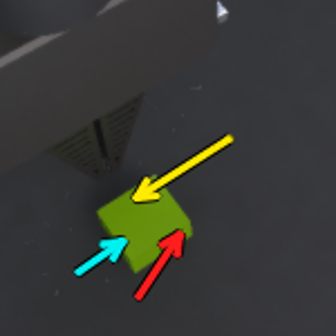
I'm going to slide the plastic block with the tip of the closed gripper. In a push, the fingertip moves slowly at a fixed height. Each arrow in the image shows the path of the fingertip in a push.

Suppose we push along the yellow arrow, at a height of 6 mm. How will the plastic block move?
It slides, and turns counterclockwise by about 40° (seen from above).
